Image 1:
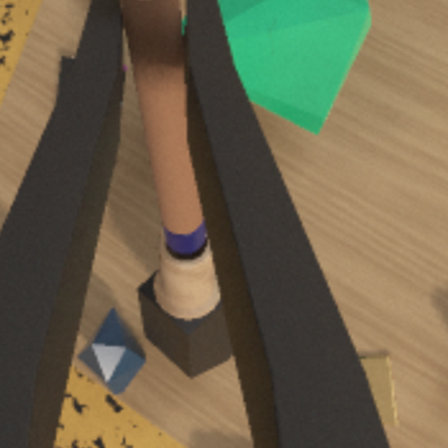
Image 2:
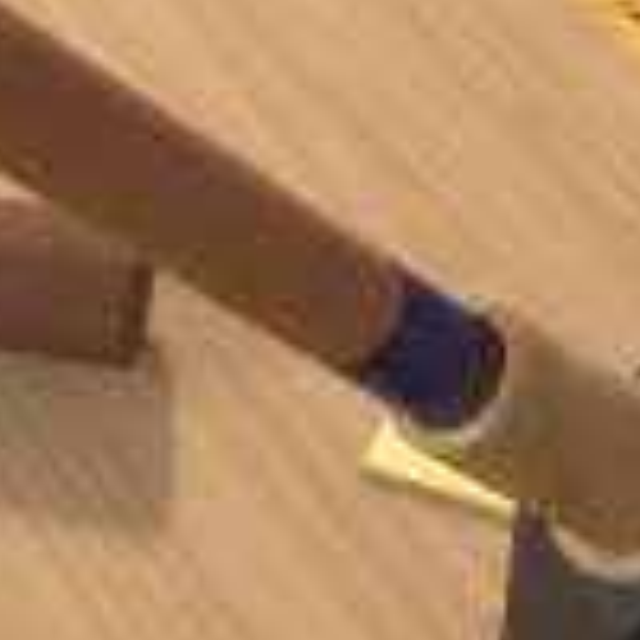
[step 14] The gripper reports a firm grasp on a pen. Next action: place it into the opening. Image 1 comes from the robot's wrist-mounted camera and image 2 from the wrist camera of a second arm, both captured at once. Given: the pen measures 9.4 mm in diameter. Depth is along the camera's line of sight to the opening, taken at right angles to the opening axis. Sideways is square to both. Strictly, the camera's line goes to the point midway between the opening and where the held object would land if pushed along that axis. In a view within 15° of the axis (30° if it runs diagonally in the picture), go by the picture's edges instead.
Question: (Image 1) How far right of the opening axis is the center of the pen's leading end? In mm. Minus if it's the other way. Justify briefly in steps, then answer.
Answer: Leading end at (185, 236), opening at (186, 241)
Gap along the axis ≈ 2.9 mm
Pushed straight in, it lands at (185, 241)
Its miss has a component of 0.2 px left
Scale that way ≈ 4.35 px/mm
Offset = 0.2 / 4.35 = 0.0 mm
=> 0.0

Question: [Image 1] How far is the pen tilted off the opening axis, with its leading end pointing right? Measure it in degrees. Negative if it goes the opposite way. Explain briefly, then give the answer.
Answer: Leading end at (185, 236)
50 mm back along its center line: (167, 122)
If it were straight, that would be at (180, 121)
The difference has a component of 12.9 px left
At about 5.37 px/mm, that's 12.9 / 5.37 = 2.4 mm
Its tail end leans asin(2.4 / 50) = 3° that way, so its leading end points right
=> 3

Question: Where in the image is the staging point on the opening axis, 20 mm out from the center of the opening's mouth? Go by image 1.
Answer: (184, 202)

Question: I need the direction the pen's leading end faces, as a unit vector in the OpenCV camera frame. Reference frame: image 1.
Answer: [0.03, 0.60, 0.80]

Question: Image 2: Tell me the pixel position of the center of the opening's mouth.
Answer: (451, 370)

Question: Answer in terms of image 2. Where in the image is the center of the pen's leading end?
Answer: (429, 357)

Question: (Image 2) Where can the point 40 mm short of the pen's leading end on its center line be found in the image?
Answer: (99, 151)

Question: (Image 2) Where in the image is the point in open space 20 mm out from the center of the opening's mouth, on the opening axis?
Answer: (289, 276)

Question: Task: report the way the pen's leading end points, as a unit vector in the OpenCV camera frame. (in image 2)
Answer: [0.58, 0.38, 0.72]

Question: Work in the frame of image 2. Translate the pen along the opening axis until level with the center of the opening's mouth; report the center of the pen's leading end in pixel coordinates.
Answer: (451, 370)
